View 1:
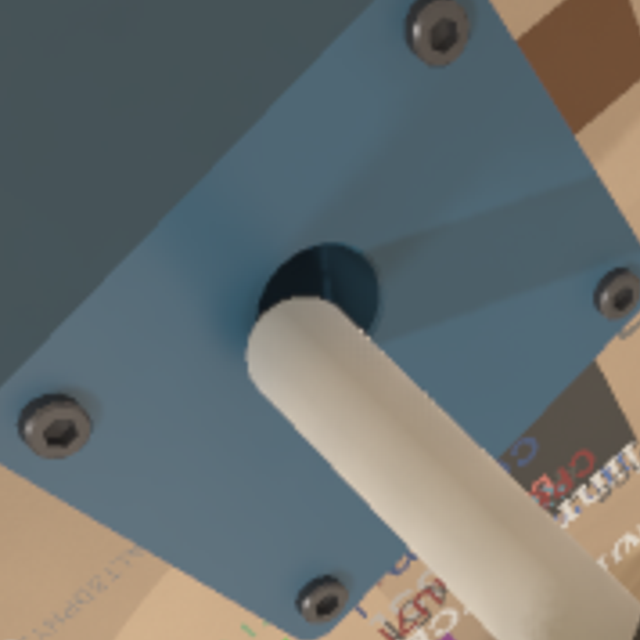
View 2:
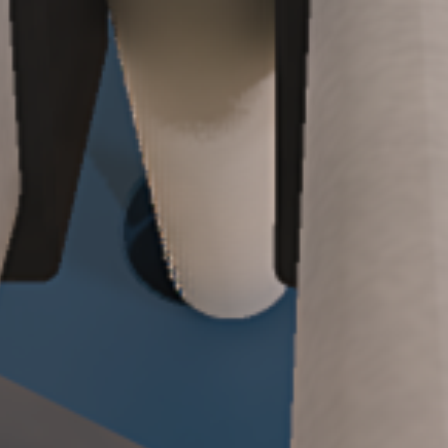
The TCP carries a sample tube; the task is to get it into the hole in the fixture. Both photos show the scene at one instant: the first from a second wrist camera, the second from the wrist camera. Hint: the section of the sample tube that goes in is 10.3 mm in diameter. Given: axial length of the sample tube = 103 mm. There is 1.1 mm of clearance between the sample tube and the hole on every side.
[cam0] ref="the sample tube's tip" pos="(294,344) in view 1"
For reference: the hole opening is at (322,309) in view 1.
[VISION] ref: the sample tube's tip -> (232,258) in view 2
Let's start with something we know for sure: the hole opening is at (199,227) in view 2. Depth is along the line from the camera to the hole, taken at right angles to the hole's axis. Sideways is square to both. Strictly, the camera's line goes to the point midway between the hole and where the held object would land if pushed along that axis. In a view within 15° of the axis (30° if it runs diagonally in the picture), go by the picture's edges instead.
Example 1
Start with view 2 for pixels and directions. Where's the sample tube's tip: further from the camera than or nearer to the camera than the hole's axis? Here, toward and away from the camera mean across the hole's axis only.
Nearer
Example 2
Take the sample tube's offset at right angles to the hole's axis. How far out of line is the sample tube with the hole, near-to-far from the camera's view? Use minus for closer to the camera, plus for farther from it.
-4 mm
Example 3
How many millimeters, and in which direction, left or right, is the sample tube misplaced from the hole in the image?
2 mm, right
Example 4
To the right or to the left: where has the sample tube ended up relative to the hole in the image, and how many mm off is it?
To the right, 2 mm
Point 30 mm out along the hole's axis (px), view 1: (510,494)
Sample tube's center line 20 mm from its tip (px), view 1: (417,468)
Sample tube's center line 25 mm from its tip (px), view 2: (219,154)
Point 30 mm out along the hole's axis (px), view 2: (176,95)
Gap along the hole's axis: 2 mm
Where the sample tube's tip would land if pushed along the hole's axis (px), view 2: (233,267)
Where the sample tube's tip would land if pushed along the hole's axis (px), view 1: (280,330)
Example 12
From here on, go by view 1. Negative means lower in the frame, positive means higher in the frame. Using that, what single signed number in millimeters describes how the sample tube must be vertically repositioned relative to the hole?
+4 mm
